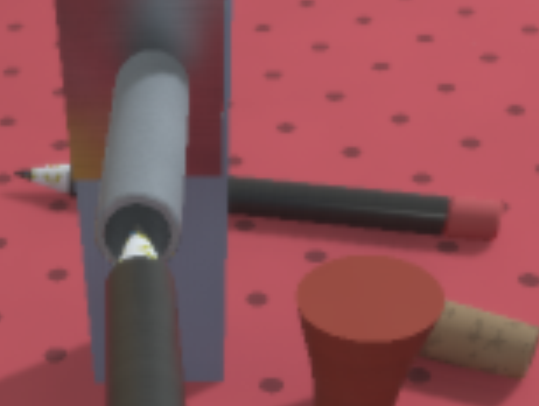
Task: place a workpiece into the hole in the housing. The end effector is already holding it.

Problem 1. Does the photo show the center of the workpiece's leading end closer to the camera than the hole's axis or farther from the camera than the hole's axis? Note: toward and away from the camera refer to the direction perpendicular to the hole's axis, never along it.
closer
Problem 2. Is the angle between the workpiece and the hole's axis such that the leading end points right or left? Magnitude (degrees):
left, 4°
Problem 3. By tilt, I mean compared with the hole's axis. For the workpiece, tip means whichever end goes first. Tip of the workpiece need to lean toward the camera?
Yes
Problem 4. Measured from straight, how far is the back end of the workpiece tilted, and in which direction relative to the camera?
6°, toward the camera
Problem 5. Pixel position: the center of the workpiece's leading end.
(137, 226)
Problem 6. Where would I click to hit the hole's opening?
(137, 235)
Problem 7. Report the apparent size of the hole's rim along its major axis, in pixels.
67 px
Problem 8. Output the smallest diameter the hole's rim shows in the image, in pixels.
62 px
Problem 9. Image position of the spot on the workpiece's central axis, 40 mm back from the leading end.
(144, 378)
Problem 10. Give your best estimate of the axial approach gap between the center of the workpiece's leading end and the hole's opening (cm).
0.17 cm
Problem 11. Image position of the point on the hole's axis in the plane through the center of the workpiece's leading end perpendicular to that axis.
(136, 241)
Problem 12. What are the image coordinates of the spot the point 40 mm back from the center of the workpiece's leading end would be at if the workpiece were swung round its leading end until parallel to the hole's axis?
(118, 402)
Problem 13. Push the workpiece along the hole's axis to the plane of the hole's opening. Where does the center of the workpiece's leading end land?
(137, 220)
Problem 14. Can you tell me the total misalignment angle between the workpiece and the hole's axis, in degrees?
7°
